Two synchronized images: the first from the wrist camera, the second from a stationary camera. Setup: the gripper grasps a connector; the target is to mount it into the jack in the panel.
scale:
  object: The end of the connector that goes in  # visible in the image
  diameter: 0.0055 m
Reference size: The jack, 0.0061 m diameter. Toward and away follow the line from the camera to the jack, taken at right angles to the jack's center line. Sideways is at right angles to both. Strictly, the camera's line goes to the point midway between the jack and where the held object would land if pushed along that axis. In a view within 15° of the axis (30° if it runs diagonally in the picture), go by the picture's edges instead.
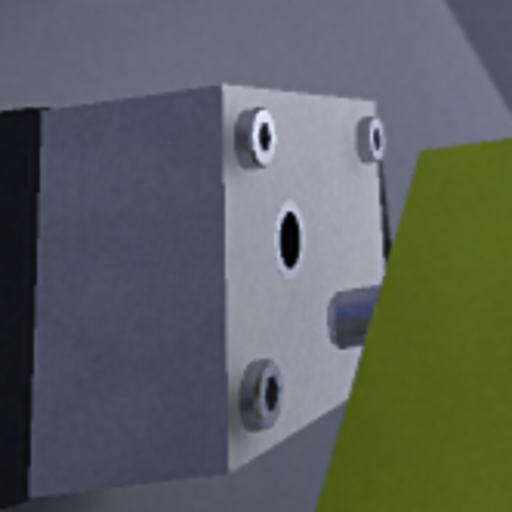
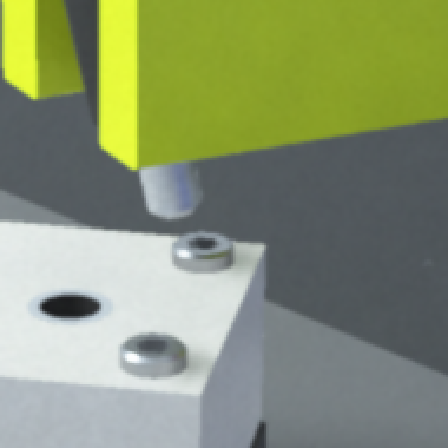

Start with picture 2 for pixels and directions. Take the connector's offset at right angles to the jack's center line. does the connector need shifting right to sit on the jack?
no

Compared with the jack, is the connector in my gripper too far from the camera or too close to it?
It's too far from the camera.

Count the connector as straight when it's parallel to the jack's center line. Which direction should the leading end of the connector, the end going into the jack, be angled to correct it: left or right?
left
